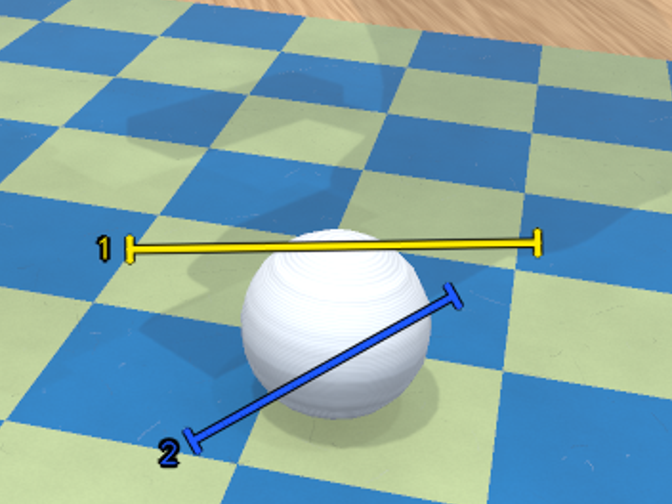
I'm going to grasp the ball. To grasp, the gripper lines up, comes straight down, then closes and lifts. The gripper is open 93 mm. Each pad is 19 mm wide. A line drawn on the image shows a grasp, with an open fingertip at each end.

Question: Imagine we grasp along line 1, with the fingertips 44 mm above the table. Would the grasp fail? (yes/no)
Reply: yes
